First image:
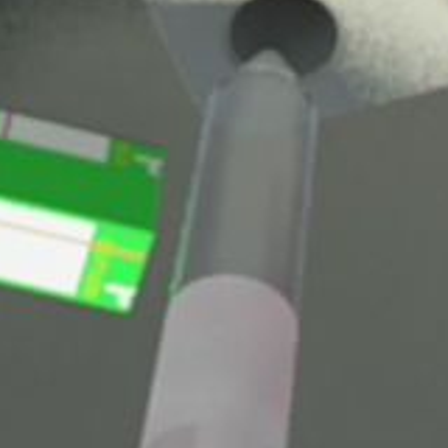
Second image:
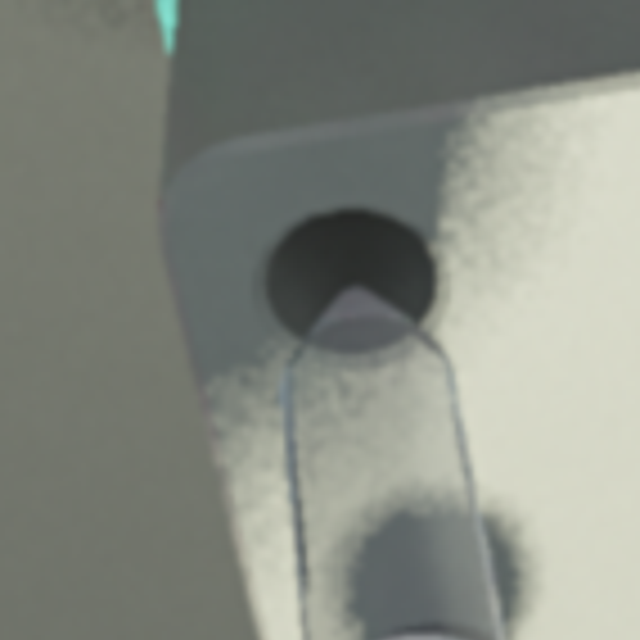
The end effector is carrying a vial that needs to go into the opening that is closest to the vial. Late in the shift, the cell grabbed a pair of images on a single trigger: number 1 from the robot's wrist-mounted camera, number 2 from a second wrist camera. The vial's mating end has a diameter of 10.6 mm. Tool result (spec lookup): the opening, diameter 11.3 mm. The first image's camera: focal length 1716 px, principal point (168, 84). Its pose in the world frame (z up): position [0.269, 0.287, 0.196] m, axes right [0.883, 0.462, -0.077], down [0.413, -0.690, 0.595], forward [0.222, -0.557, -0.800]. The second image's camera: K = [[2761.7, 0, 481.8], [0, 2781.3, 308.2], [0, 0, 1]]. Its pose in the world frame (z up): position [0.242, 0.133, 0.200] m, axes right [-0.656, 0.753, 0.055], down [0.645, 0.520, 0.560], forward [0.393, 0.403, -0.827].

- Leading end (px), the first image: (269, 61)
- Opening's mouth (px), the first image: (283, 39)
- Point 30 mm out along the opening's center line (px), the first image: (275, 233)
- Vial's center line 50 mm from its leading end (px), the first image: (218, 414)
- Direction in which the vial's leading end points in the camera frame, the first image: [0.13, -0.55, 0.82]
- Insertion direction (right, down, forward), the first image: [0.08, -0.60, 0.80]
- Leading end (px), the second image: (356, 306)
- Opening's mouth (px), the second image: (352, 289)
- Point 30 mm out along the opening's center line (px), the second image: (360, 590)
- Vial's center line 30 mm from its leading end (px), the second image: (397, 600)
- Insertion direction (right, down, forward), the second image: [-0.06, -0.56, 0.83]
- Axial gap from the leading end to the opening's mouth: 3.9 mm
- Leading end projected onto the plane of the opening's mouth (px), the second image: (355, 272)
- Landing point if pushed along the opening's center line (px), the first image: (270, 39)
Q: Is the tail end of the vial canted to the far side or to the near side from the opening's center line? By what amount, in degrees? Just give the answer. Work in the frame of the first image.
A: Near side, 3 degrees
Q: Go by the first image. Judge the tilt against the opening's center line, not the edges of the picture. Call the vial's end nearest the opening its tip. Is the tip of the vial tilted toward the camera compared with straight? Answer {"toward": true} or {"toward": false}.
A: {"toward": false}
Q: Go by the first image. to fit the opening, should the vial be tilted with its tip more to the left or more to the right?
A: left
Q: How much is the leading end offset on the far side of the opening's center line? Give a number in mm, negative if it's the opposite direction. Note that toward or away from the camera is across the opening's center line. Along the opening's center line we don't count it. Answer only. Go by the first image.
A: 0.1
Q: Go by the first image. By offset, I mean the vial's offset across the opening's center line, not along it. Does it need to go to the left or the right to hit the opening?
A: right
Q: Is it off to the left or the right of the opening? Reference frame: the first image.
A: left
